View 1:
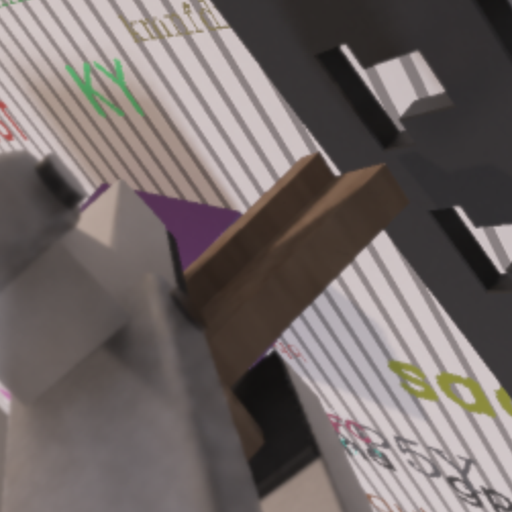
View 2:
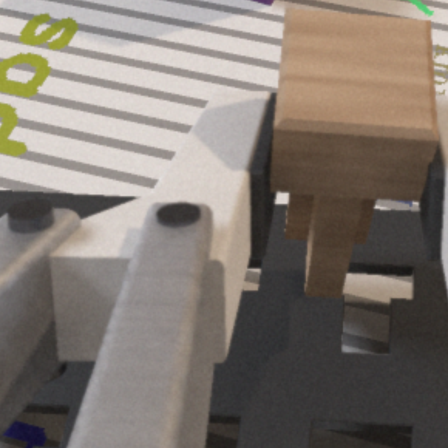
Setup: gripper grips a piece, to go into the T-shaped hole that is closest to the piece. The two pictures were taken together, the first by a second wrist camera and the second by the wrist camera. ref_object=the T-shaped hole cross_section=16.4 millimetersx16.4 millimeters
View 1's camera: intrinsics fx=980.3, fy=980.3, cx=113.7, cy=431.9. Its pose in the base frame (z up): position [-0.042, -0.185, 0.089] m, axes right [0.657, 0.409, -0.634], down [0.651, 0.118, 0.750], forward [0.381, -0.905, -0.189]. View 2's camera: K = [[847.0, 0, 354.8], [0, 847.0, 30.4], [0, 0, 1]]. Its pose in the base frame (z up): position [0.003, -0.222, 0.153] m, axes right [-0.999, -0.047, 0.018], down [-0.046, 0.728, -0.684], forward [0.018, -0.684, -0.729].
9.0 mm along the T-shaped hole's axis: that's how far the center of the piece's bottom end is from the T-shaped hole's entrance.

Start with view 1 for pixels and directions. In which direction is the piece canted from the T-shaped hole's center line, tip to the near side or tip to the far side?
Far side
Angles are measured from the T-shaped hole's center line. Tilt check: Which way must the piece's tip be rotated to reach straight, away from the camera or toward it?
The tip must be rotated 3° toward the camera.
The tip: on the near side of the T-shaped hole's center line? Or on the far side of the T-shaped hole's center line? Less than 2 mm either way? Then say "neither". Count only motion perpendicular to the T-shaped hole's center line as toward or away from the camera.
Far side
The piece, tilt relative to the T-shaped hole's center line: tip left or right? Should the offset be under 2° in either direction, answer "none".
Right
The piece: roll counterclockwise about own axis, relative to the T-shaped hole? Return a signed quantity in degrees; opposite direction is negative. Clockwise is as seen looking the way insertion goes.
2
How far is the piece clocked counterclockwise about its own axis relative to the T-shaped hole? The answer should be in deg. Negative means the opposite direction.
2
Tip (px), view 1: (362, 190)
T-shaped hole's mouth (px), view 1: (390, 93)
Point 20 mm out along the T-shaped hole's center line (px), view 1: (297, 202)
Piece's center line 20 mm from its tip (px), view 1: (265, 288)
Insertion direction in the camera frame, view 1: [0.63, -0.75, 0.19]
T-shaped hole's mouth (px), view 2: (367, 306)
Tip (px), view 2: (324, 257)
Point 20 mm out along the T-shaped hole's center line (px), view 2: (370, 251)
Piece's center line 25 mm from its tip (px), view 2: (338, 180)
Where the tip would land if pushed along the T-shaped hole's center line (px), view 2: (325, 281)
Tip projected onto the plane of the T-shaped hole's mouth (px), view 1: (401, 144)
